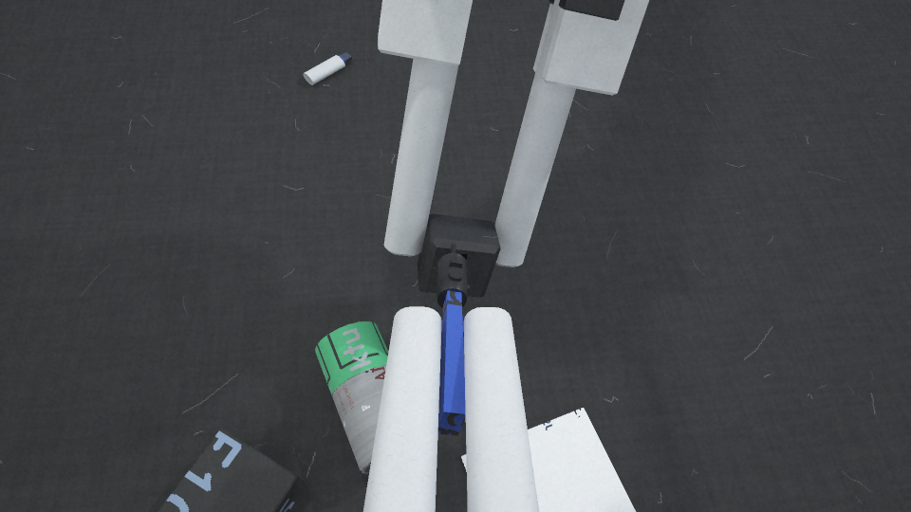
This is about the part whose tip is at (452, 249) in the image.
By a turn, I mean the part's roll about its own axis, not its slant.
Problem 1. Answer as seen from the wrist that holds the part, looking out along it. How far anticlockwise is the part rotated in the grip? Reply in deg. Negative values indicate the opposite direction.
-12

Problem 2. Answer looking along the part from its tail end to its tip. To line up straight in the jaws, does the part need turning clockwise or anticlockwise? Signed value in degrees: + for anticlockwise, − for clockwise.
12
